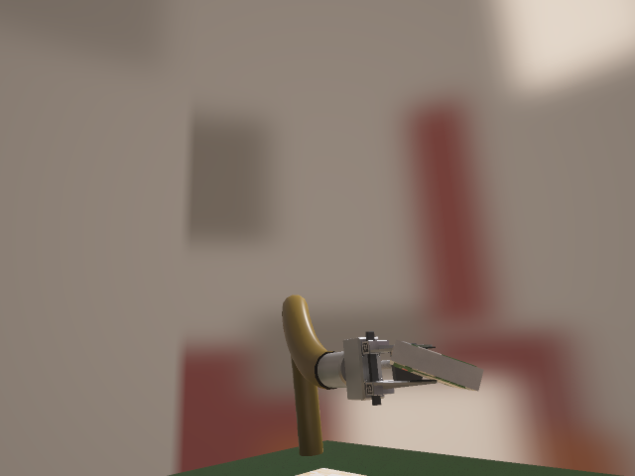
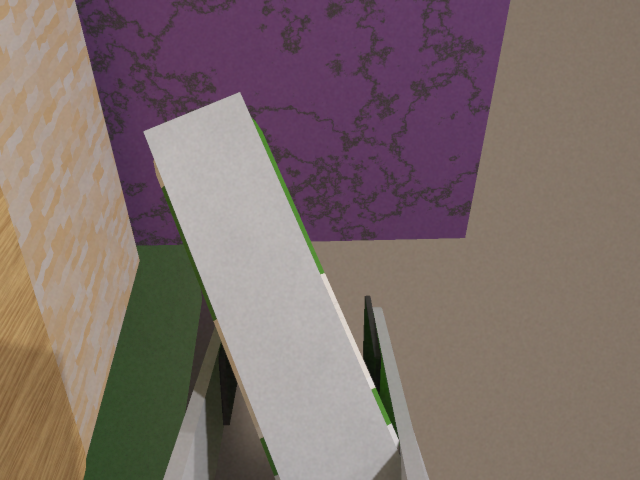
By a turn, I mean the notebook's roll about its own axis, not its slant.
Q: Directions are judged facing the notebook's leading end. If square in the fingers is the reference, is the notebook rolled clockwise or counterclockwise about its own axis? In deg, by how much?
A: 23° clockwise
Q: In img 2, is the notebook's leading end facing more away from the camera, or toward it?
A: away
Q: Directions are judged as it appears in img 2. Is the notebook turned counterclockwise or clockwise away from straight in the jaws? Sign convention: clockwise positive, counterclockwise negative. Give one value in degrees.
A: -23
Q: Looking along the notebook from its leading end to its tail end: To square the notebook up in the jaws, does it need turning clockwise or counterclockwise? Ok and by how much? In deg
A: 23° counterclockwise
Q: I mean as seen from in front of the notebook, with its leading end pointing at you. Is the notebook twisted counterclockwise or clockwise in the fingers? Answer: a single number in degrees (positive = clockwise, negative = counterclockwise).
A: 23
